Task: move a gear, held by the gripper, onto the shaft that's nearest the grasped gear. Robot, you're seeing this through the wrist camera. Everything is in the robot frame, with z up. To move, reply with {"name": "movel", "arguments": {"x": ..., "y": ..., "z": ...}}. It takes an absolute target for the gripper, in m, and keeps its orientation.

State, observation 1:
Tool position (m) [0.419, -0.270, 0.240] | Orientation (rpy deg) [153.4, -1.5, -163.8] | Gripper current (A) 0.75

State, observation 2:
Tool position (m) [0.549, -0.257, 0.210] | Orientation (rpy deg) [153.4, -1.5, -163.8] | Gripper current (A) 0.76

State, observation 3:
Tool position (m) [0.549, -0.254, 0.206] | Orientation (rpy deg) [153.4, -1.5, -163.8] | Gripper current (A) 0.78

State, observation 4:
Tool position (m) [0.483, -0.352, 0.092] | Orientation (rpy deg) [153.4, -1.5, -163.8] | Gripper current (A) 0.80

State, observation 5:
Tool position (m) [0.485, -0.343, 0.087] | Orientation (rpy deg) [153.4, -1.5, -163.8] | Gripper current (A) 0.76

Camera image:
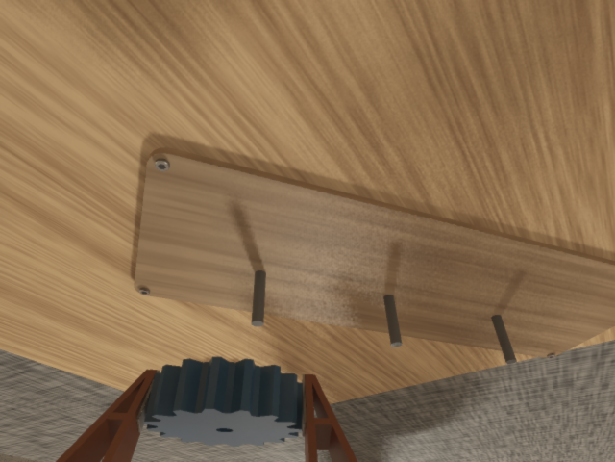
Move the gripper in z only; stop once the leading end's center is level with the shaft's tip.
{"name": "movel", "arguments": {"x": 0.485, "y": -0.343, "z": 0.054}}

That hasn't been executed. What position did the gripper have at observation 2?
[0.549, -0.257, 0.210]
